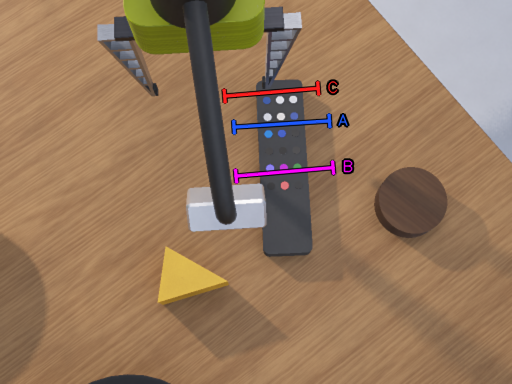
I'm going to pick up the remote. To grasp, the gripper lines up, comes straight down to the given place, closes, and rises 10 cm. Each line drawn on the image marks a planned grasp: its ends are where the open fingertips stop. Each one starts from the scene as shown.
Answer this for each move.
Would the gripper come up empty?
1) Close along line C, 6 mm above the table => No.
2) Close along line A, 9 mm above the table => No.
